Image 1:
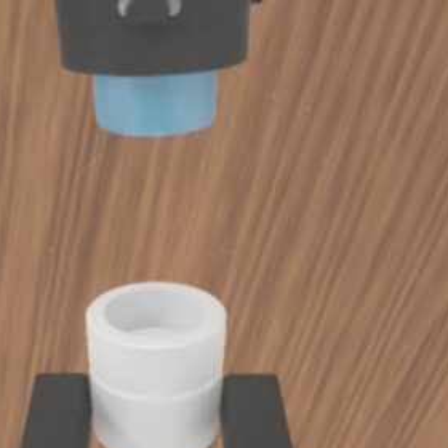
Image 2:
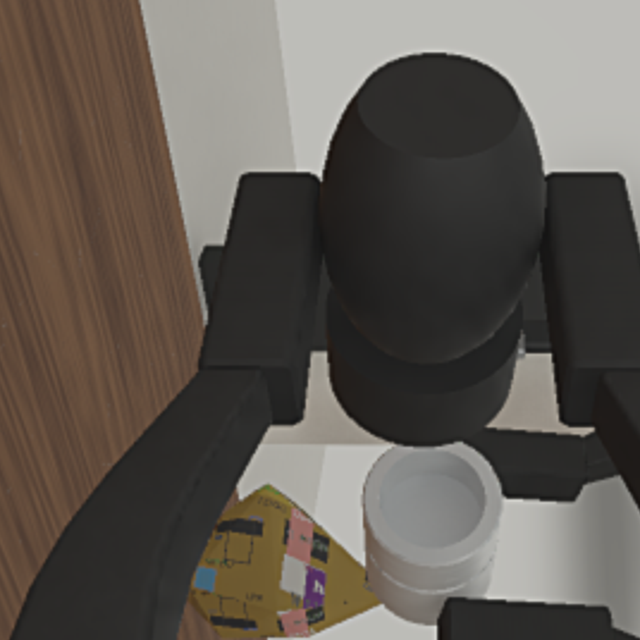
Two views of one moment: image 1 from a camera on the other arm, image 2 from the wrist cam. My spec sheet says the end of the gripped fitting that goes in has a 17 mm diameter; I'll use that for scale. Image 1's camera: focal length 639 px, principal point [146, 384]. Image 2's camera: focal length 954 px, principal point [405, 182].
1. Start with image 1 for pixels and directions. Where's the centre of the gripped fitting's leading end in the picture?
[155, 121]

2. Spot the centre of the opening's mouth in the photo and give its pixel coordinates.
[156, 311]

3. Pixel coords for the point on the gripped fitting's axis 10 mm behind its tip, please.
[153, 42]

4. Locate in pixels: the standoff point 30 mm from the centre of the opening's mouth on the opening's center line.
[156, 117]

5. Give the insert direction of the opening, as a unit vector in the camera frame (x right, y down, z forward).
[0.01, 0.83, 0.56]

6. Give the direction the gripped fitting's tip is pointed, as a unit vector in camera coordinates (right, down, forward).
[0.04, 0.82, 0.58]

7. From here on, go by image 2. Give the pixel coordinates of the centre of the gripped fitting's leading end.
[418, 396]

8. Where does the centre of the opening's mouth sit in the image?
[432, 496]

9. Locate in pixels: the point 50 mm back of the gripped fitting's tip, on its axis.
[436, 136]

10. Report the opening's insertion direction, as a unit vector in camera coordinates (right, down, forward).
[0.00, 0.73, 0.69]

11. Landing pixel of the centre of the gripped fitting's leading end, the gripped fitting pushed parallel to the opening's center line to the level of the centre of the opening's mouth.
[415, 497]

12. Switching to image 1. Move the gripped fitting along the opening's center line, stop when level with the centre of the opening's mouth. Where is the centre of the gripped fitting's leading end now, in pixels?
[155, 303]

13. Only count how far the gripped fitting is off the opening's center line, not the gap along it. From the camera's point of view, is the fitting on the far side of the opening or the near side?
The far side

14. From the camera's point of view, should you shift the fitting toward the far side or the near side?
The near side

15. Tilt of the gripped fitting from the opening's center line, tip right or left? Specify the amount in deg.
Right, 2°

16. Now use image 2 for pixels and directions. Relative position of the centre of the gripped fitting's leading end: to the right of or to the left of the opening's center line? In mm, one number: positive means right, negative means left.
-2.7

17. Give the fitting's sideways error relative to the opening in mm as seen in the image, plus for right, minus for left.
-2.7 mm
